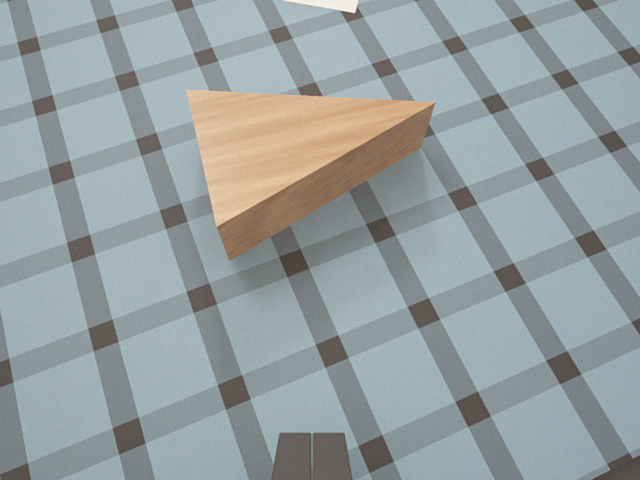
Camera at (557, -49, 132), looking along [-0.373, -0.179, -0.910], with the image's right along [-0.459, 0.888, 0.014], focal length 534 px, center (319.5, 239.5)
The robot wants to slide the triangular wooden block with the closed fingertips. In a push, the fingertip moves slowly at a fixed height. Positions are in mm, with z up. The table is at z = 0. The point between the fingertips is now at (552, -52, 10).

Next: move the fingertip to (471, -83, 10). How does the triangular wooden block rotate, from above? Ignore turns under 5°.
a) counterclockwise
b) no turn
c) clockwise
a

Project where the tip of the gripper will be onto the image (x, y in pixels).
(348, 121)

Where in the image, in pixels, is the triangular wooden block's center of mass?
(283, 159)
